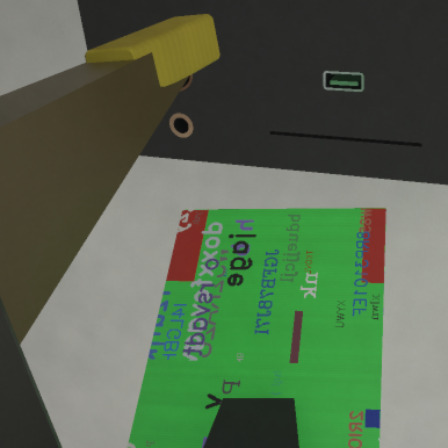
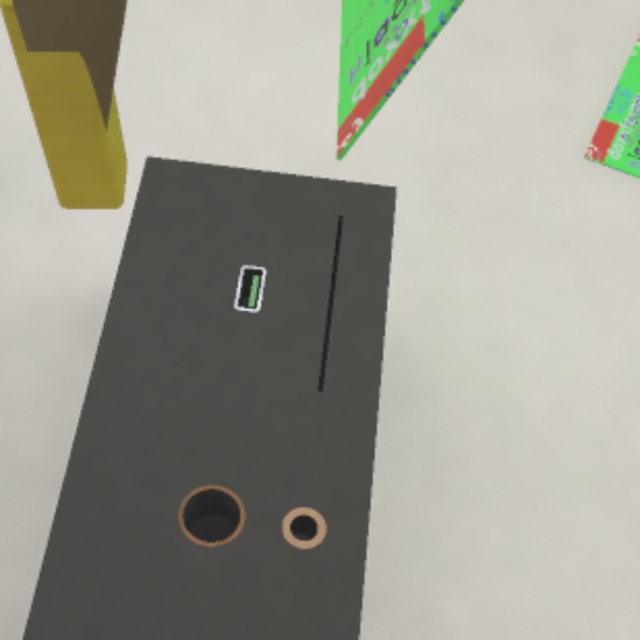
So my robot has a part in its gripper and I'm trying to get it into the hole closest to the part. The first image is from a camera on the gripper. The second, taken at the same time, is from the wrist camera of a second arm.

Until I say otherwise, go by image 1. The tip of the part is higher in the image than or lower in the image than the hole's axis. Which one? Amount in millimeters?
higher, 5.6 mm

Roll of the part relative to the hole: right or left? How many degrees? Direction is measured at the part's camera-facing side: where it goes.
left, 1.1 degrees

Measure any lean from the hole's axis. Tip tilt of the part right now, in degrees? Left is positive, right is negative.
+9.4°

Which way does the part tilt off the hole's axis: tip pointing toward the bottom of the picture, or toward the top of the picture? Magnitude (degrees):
up, 26.8 degrees

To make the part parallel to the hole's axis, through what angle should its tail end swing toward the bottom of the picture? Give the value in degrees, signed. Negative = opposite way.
-26.8
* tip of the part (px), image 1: (282, 209)
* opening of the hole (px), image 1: (343, 138)
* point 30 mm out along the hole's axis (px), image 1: (320, 174)
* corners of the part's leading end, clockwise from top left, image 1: (187, 209), (380, 207), (380, 209), (188, 210)
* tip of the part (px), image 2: (340, 66)
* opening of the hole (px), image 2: (331, 298)
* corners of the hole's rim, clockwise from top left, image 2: (338, 218), (343, 218), (323, 388), (318, 387)
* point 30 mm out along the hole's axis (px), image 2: (347, 210)
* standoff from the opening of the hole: 64.7 mm
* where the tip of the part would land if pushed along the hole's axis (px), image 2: (308, 298)
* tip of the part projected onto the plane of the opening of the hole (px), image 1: (341, 123)

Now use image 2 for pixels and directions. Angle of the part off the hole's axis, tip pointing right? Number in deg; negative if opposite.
-26.8

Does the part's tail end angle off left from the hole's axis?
no
